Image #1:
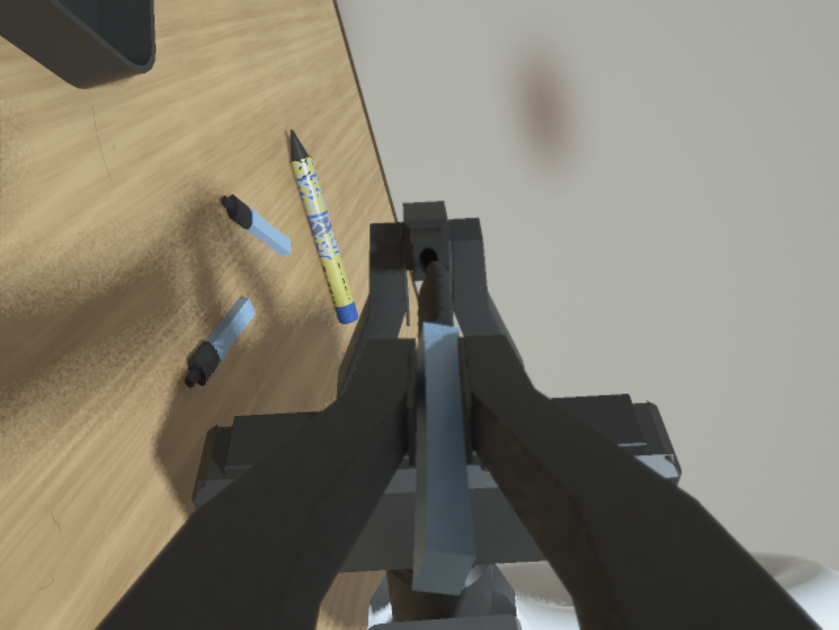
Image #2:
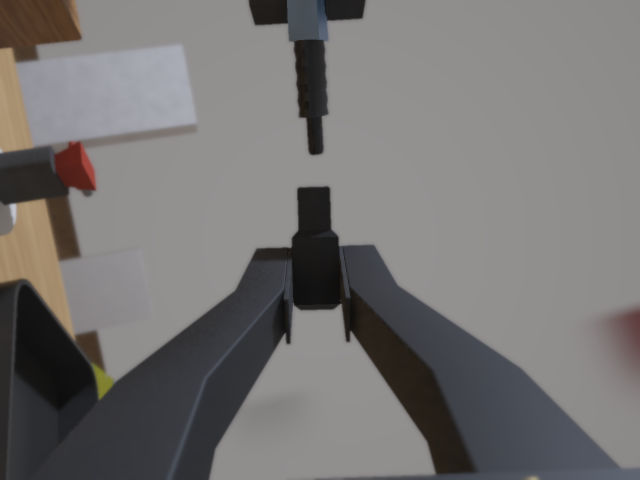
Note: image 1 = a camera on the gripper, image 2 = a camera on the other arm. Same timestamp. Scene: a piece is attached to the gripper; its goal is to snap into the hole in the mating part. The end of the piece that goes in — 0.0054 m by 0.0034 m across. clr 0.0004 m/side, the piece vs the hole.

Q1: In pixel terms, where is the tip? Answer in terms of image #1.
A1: (433, 270)
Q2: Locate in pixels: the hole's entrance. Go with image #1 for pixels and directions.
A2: (428, 261)
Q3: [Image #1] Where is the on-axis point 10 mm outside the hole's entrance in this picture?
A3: (430, 279)
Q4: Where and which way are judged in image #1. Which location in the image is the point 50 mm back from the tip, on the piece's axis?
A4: (439, 457)
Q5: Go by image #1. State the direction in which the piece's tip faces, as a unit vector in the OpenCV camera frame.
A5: [0.00, -0.62, 0.79]
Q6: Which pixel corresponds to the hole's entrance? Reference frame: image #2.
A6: (313, 187)
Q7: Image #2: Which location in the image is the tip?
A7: (316, 153)
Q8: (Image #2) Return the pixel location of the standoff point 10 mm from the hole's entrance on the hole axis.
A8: (312, 142)
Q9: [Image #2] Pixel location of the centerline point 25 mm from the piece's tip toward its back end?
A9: (308, 35)
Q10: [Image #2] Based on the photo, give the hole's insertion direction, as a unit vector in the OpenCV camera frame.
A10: [0.03, 1.00, 0.06]
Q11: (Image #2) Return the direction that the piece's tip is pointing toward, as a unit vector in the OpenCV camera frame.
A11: [0.06, 0.96, 0.29]
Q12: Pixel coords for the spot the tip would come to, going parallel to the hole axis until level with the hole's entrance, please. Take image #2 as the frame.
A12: (317, 187)
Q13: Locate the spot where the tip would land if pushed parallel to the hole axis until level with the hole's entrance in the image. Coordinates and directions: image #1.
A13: (432, 257)
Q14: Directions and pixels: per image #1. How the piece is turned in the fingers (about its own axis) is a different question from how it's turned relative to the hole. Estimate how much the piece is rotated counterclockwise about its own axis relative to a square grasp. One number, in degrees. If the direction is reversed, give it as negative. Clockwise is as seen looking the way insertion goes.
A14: -14
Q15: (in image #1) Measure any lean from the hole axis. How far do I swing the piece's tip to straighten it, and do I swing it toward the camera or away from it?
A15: 13°, away from the camera
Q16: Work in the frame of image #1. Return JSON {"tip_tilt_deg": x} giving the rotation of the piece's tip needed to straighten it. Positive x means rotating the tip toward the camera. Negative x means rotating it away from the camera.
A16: {"tip_tilt_deg": -13}
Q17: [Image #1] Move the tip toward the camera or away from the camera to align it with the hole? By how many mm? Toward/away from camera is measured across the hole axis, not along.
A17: away, 0.9 mm
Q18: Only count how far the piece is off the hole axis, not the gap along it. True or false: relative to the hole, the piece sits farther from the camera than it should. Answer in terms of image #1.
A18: False
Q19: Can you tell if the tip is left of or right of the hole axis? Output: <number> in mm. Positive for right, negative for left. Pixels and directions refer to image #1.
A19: +0.9
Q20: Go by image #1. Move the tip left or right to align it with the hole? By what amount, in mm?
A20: left, 0.9 mm
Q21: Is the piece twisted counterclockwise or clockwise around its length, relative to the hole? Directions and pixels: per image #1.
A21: clockwise
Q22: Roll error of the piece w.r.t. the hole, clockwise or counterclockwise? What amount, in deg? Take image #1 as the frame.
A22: clockwise, 14°
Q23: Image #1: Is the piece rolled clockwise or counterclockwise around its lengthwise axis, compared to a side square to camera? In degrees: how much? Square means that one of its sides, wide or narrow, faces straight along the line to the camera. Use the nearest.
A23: clockwise, 14°
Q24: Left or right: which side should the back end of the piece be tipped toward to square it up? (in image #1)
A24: Right
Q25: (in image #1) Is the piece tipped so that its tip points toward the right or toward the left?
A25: Its tip points toward the right.
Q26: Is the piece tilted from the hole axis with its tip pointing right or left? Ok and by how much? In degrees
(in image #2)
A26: right, 2°
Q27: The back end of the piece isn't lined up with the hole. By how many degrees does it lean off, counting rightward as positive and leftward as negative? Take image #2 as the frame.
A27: -2°
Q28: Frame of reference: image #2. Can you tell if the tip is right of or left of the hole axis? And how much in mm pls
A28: right, 0.8 mm
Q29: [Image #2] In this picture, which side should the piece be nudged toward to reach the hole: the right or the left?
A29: It should be nudged toward the left.
